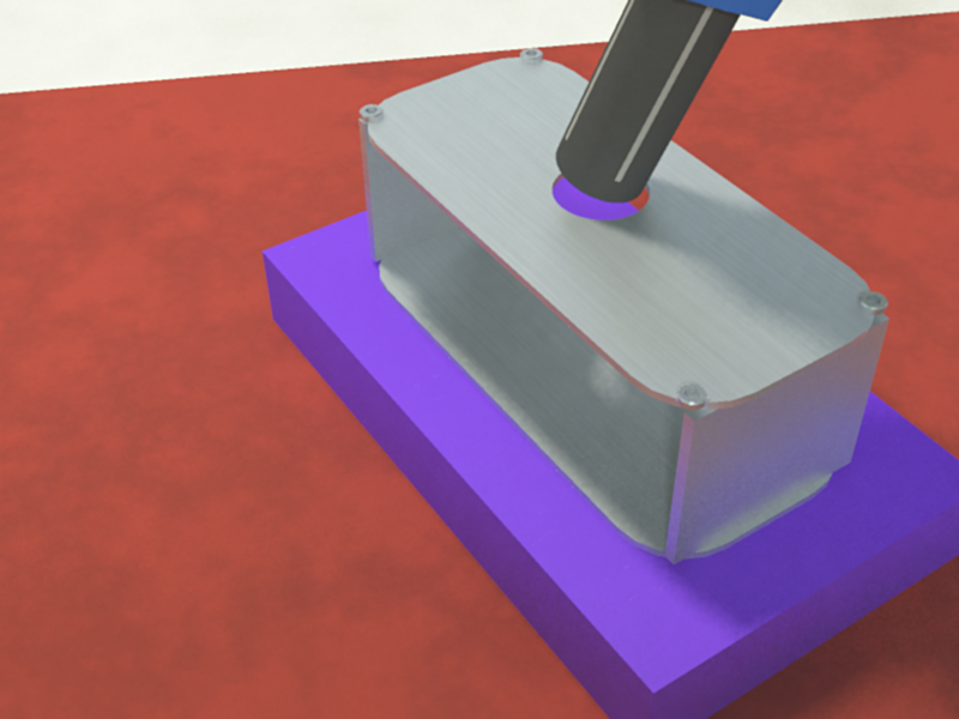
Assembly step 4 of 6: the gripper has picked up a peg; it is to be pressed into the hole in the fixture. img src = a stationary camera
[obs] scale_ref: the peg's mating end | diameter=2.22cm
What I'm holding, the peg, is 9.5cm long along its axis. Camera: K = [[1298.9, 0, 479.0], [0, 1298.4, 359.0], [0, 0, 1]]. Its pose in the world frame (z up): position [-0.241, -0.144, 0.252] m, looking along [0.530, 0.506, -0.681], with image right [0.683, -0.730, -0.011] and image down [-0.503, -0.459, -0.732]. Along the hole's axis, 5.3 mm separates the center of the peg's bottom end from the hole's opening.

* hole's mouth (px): (600, 190)
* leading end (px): (600, 169)
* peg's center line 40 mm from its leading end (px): (672, 29)
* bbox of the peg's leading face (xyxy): [555, 136, 644, 203]
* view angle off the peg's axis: 54°
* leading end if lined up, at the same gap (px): (602, 171)
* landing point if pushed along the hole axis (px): (599, 188)
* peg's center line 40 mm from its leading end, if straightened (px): (610, 11)
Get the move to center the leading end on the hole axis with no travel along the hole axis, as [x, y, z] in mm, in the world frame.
[-0.5, -0.9, 0.0]
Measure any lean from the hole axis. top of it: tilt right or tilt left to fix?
left
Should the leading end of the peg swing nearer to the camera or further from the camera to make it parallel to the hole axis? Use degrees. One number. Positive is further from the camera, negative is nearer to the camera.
-4
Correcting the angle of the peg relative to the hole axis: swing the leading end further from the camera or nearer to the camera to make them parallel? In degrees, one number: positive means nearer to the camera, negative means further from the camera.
4
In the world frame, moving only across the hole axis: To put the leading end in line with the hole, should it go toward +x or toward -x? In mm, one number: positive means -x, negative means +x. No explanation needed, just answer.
0
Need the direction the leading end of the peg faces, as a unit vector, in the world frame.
[-0.15, 0.30, -0.94]
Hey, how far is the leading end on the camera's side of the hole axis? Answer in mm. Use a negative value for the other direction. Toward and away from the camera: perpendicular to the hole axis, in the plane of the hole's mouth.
-1
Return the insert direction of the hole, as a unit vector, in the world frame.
[0.00, 0.00, -1.00]
